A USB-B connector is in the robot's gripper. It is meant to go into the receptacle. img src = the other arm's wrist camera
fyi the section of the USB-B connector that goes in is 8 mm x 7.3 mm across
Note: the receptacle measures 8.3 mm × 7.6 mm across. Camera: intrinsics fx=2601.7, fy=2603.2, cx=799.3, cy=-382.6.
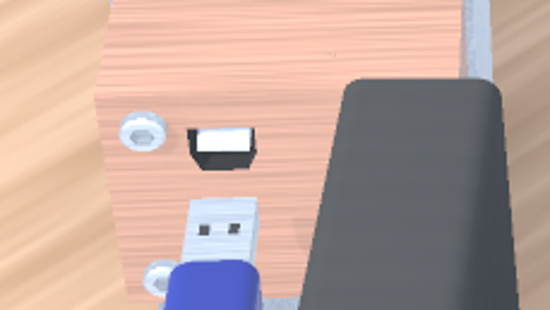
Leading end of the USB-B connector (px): (226, 218)
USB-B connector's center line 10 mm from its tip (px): (218, 277)
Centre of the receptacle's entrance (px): (222, 149)

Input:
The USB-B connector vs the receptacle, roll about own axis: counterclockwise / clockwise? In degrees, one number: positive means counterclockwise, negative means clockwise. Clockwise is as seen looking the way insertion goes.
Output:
0
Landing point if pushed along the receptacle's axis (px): (235, 153)
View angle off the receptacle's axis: 47°

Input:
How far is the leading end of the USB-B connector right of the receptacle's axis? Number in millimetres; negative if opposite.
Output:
+2

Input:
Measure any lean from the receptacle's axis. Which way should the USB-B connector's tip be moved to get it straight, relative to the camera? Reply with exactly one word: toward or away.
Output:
toward

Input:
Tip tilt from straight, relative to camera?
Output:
5° away from the camera.
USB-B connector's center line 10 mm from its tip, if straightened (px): (217, 282)
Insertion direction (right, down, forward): [-0.08, -0.57, 0.81]
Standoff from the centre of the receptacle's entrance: 11 mm
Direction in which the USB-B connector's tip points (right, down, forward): [-0.09, -0.50, 0.86]
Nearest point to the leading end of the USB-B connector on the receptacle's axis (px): (213, 215)
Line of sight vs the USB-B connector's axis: 43°
